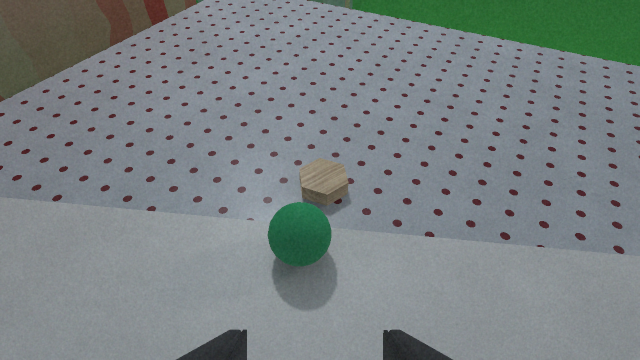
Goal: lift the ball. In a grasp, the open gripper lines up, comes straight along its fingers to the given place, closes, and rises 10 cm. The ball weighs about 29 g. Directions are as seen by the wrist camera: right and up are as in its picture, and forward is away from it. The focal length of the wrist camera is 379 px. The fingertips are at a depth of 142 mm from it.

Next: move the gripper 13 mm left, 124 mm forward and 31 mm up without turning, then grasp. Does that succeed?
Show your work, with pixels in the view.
Open fingertips: (263, 224) and (335, 224)
Their height above the table: 31 mm
Way in: clear.
The fingers overlap it by 18 mm from their tips.
Width at the pads: 43 mm
Once gripped, the pads press on it about 15° from head-on.
Weight: about 29 g
Center of mass: (299, 233)
The pads can hold that.
Answer: Yes
